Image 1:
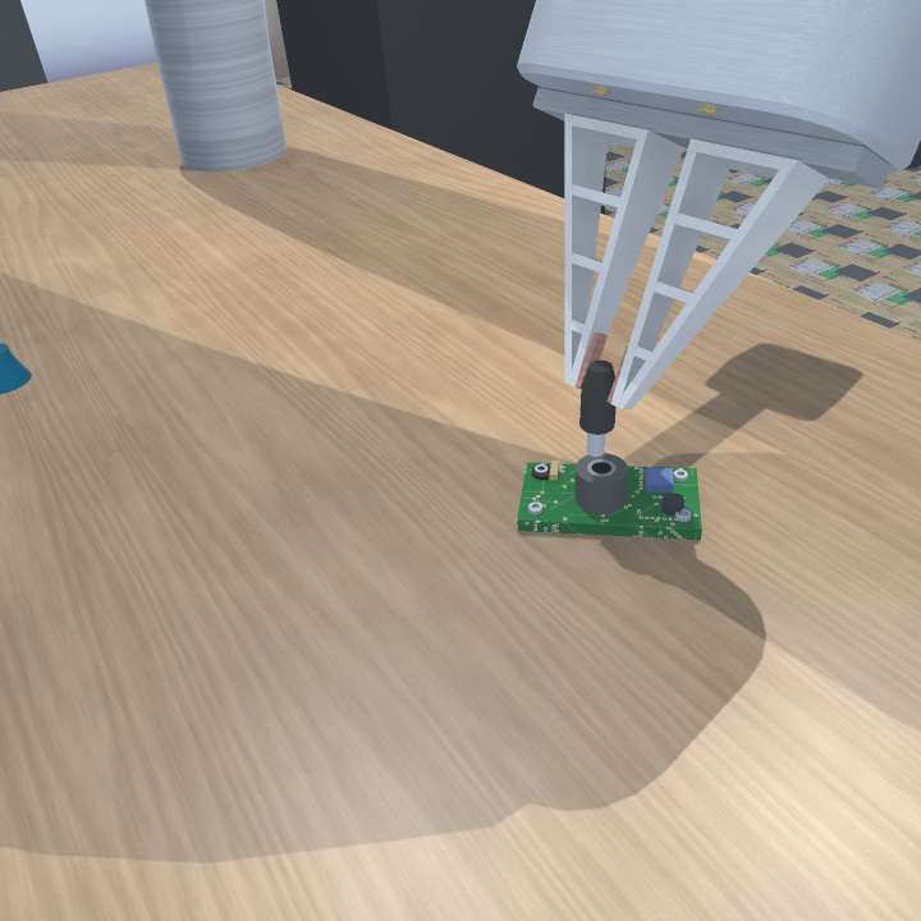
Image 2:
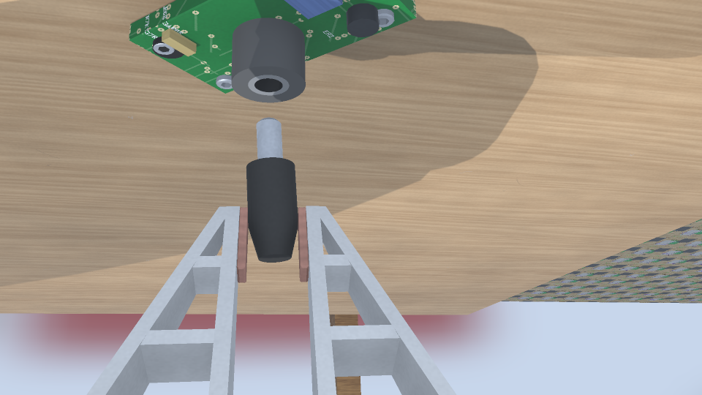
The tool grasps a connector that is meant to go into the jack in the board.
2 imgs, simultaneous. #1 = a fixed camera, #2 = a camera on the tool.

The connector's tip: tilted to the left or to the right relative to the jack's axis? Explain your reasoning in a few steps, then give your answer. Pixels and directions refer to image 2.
Tip at [268, 121]
30 mm back along its center line: [274, 251]
If it were straight, that would be at [268, 251]
The difference has a component of 6.4 px to the right
At about 4.84 px/mm, that's 6.4 / 4.84 = 1.3 mm
Its rear end leans asin(1.3 / 30) = 2° that way, so its tip points to the left
Answer: left
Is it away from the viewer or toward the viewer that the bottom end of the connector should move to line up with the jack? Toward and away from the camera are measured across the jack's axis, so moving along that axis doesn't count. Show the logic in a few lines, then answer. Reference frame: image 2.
Image 2: tip at [268, 121], jack at [268, 85]
Image 1: tip at [595, 453], jack at [601, 467]
Let g be the gap along the axis, d the offset away from image 2's camera, and s the offset to the right in image 2
s ≈ 0.0 mm
In image 2 it looks 7.9 mm out along the axis: 0.87 g + 0.49 d = 7.9
In image 1 it looks 4.5 mm out along the axis: 0.8 g - 0.45 d - 0.39 s = 4.5
Solving: g = 7.4 mm, d = 3.1 mm
Answer: toward
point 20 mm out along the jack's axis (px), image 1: [602, 415]
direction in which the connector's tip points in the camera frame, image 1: [0.04, 0.79, 0.61]
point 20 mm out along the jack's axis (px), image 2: [268, 168]
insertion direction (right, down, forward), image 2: [-0.04, -0.94, 0.34]
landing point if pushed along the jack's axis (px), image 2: [268, 92]
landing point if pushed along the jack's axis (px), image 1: [594, 472]
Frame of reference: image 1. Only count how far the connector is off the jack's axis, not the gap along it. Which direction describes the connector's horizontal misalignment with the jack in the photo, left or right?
Left
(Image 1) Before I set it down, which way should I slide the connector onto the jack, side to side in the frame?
Right
